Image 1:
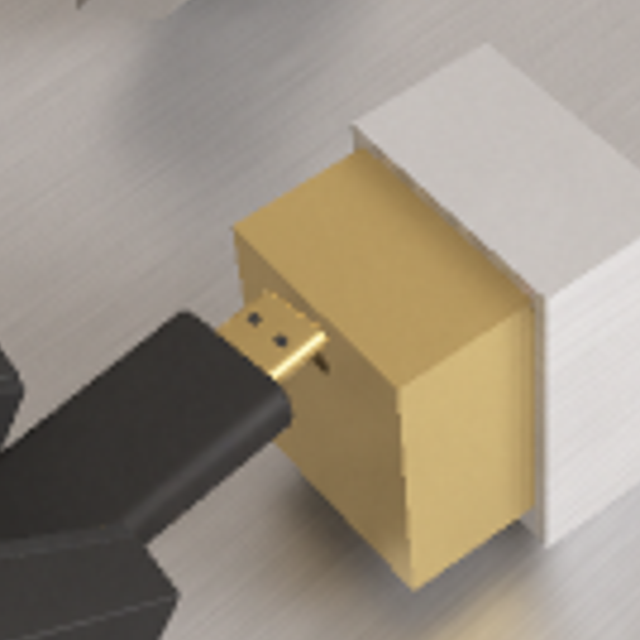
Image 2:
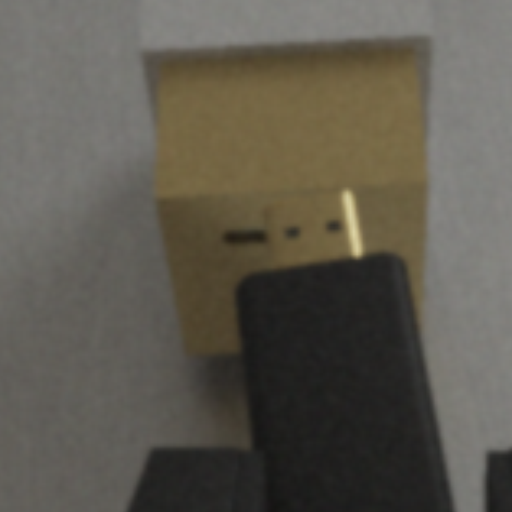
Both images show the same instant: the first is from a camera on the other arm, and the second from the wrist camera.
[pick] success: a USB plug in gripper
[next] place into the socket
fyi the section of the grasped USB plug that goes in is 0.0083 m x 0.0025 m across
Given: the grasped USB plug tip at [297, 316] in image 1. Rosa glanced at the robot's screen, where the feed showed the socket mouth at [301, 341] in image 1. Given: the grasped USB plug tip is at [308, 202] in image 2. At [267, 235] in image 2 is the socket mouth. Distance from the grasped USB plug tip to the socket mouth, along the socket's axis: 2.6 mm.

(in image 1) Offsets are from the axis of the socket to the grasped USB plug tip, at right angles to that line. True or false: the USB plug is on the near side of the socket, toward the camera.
True
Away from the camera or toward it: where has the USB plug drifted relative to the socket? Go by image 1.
Toward it
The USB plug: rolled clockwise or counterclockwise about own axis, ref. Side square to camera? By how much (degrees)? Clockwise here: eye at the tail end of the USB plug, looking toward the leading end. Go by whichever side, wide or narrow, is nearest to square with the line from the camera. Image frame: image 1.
34° counterclockwise
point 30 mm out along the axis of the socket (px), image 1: [29, 514]
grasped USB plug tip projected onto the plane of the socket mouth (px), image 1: [320, 301]
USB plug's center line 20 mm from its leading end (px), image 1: [126, 455]
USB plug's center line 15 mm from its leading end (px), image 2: [333, 363]
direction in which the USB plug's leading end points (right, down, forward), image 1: [0.72, -0.57, 0.41]
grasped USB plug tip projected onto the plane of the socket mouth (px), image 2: [307, 177]
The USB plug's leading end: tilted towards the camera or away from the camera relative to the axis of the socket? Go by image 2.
towards
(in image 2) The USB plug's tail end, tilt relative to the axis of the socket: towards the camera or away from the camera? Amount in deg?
3° away
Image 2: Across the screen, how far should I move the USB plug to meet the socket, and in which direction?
3.9 mm to the left
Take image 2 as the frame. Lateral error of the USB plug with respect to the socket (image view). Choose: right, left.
Right
